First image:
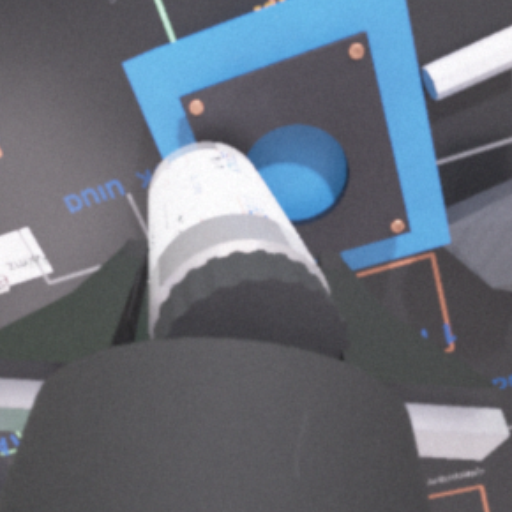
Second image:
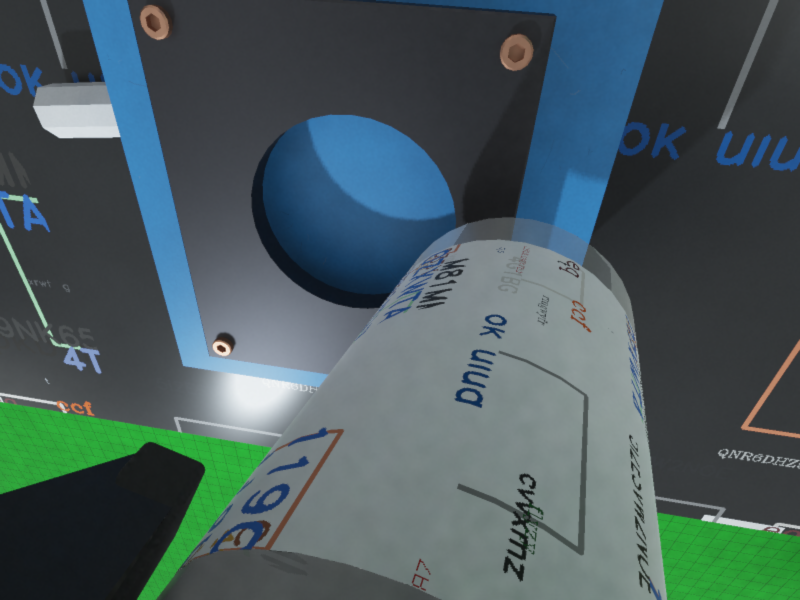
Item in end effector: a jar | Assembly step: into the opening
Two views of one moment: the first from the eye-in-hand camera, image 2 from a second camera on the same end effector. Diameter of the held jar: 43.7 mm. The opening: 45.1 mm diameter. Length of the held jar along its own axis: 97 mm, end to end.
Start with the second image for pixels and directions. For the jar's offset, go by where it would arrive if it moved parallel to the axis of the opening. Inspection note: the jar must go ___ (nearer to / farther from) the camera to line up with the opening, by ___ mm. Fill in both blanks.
Nearer to, 6 mm
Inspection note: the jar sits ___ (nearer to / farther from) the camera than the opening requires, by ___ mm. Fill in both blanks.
Farther from, 6 mm
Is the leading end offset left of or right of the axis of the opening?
right
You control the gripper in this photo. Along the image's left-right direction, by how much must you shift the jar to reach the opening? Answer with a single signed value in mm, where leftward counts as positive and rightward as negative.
+36 mm
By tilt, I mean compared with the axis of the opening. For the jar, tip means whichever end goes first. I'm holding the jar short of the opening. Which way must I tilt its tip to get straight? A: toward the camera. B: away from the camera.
A
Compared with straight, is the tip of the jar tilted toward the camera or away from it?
The tip is tilted 3° away from the camera.
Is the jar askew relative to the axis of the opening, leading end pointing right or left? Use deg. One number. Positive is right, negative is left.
11
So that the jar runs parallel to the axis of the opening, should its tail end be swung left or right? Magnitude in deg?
right, 11 degrees
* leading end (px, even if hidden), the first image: (205, 194)
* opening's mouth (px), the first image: (295, 177)
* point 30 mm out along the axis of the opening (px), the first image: (303, 205)
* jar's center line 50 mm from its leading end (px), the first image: (223, 255)
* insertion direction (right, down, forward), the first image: [0.02, -0.40, 0.92]
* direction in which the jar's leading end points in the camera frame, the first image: [-0.17, -0.40, 0.90]
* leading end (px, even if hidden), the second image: (510, 320)
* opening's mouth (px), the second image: (351, 223)
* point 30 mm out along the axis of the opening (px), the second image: (307, 300)
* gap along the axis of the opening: 14 mm
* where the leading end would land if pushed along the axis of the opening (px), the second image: (509, 282)
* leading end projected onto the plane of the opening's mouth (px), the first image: (208, 182)
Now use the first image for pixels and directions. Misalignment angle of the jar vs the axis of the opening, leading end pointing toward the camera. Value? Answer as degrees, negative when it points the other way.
0
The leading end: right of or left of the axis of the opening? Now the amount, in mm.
left, 37 mm
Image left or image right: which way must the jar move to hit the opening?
Image right
